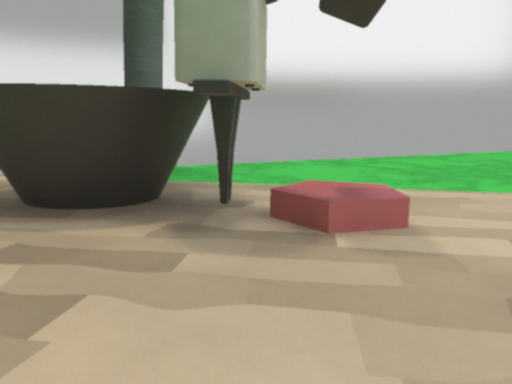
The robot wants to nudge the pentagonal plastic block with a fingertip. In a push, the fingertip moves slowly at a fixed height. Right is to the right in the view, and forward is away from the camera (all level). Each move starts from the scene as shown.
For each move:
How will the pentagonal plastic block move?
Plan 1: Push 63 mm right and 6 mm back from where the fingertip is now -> It slides, and turns counterclockwise by about 10° (seen from above).
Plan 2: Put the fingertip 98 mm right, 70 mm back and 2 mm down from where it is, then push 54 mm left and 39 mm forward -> It slides, and turns clockwise by about 30° (seen from above).
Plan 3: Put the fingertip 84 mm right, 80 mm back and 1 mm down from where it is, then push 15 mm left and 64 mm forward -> It slides along with almost no turn.
